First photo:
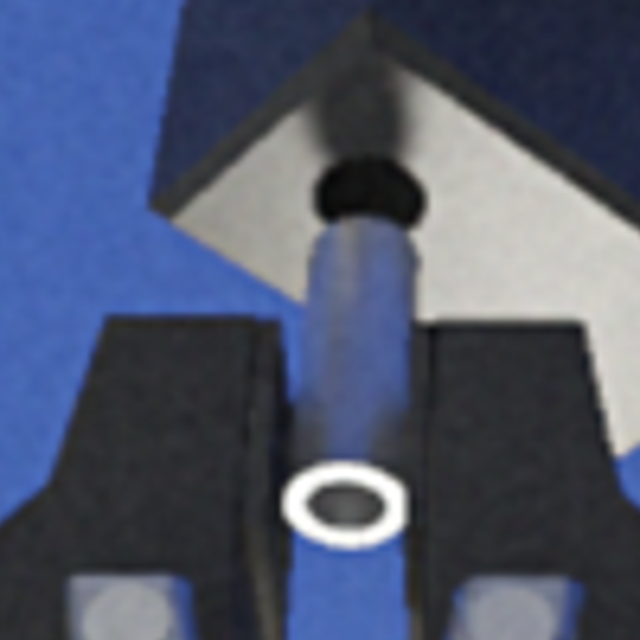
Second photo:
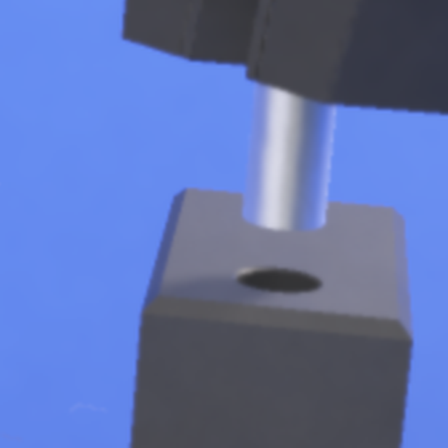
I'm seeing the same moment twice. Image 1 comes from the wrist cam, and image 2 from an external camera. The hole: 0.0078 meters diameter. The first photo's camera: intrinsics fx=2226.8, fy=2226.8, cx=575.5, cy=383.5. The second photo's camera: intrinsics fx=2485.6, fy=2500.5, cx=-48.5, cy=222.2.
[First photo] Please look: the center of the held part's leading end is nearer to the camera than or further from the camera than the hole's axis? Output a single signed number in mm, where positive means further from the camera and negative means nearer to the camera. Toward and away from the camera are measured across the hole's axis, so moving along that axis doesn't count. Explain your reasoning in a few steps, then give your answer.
The first photo: tip at (365, 259), hole at (369, 200)
The second photo: tip at (283, 219), hole at (277, 279)
Let g be the gap along the axis, d the offset away from the first photo's camera, and s the offset to the right in the first photo
s ≈ 0.0 mm
In the first photo it looks 4.0 mm out along the axis: 0.68 g + 0.73 d = 4.0
In the second photo it looks 5.7 mm out along the axis: 0.96 g + 0.17 d + 0.22 s = 5.7
Solving: g = 5.9 mm, d = -0.1 mm
Answer: -0.1
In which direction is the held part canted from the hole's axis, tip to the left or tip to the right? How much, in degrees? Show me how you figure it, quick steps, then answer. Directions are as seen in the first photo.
Tip at (365, 259)
20 mm back along its center line: (348, 485)
If it were straight, that would be at (348, 485)
The difference has a component of 0.0 px to the left
At about 16.26 px/mm, that's 0.0 / 16.26 = 0.0 mm
Its tail end leans asin(0.0 / 20) = 0° that way
Answer: 0°
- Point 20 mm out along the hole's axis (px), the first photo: (353, 414)
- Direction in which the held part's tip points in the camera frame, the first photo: [-0.01, -0.73, 0.68]
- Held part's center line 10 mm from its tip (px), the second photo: (293, 114)
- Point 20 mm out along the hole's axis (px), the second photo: (297, 70)
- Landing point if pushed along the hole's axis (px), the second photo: (277, 279)
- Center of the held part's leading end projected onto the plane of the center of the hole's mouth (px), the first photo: (369, 200)
